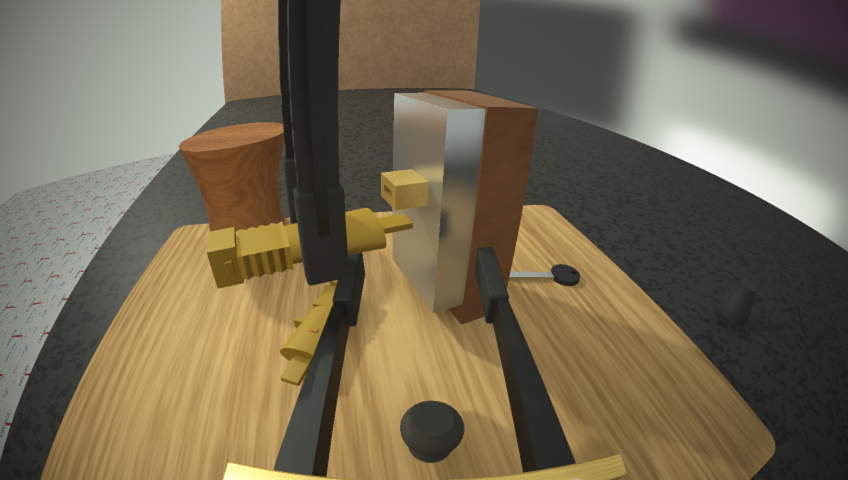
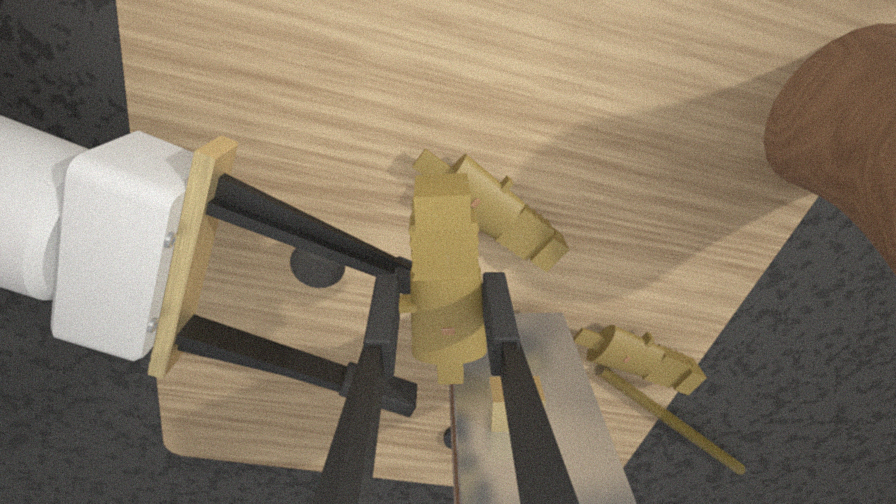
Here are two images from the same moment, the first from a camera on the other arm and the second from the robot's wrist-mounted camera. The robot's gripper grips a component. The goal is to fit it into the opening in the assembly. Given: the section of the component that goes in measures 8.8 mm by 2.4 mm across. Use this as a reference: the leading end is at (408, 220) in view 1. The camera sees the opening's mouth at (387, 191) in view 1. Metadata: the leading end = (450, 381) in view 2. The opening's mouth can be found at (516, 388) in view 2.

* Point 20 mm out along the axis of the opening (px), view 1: (342, 197)
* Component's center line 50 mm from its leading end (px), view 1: (276, 246)
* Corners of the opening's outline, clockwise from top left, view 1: (384, 184), (391, 191), (391, 197), (384, 190)
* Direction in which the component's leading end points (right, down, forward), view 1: [0.88, -0.19, 0.44]
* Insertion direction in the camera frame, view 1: [0.89, -0.18, 0.41]
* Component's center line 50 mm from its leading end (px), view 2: (445, 258)
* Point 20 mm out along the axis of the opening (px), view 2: (521, 344)
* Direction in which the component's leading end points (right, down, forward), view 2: [0.04, 0.85, 0.53]
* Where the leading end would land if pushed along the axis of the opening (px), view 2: (450, 382)
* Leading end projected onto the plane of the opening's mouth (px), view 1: (408, 220)
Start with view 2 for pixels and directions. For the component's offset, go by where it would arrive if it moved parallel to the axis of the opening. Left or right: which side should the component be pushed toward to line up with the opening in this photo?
right
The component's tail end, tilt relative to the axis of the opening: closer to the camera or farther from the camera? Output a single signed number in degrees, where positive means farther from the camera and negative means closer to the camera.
-1
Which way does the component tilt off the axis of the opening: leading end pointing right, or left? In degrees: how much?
Right, 2°
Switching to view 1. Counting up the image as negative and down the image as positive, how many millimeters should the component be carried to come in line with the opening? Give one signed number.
-13 mm
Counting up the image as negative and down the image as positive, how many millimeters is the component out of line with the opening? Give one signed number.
+13 mm
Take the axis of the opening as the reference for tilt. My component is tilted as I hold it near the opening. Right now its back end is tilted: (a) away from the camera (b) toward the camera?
b
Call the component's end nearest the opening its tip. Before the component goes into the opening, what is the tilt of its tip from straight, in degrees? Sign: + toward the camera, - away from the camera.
-2°
